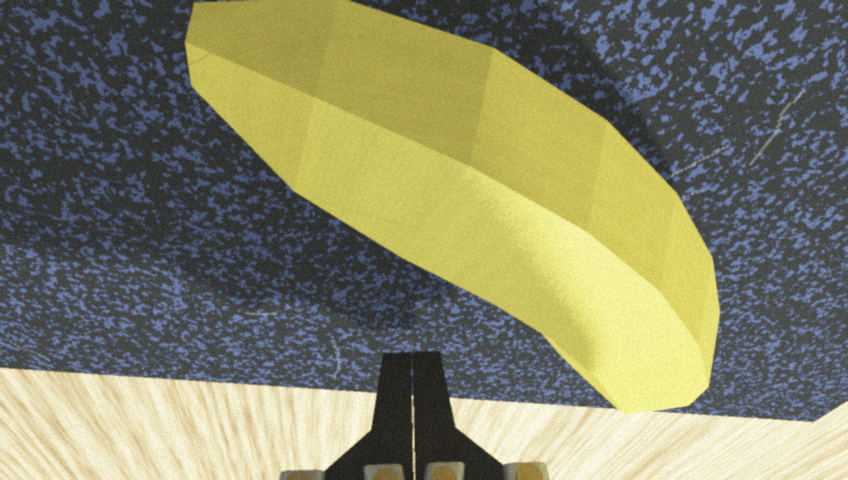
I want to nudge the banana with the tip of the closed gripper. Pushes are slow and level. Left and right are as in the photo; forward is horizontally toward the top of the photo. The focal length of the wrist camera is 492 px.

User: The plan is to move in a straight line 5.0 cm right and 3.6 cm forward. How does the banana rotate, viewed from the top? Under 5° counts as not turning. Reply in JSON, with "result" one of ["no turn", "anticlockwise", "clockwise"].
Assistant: {"result": "anticlockwise"}
